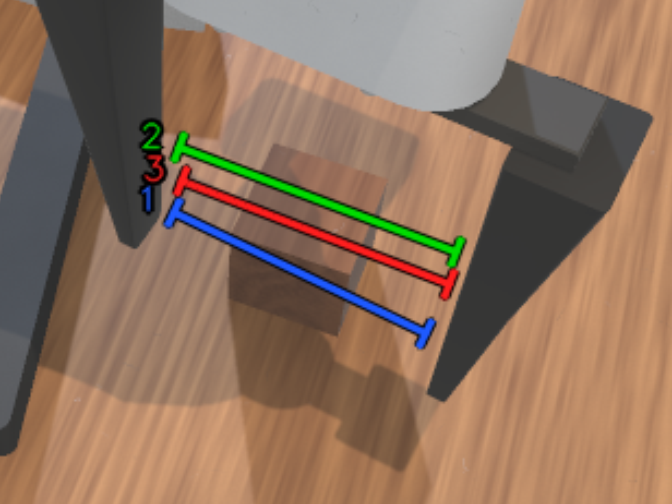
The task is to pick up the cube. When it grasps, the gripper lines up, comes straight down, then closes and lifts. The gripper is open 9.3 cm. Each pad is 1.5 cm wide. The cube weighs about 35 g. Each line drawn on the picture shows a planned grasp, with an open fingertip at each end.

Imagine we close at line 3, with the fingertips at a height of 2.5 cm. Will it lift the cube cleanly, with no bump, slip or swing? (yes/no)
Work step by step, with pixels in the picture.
Open fingertips: [181, 181] and [449, 284]
Way in: clear.
The fingers overlap it by 1.3 cm from their tips.
Width at the pads: 3.9 cm
Once gripped, the pads press on it head-on.
Weight: about 35 g
Center of mass: [305, 240], 0.0 cm horizontally from the middle of where it's gripped
The pads can hold that.
Answer: yes
